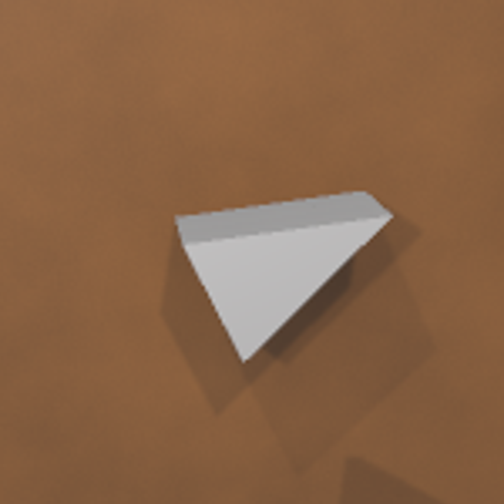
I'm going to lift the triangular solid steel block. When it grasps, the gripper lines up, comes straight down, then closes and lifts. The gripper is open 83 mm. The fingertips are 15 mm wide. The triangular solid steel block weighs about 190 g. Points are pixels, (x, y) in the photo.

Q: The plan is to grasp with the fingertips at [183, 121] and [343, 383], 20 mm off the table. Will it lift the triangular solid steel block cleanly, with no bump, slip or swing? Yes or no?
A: No
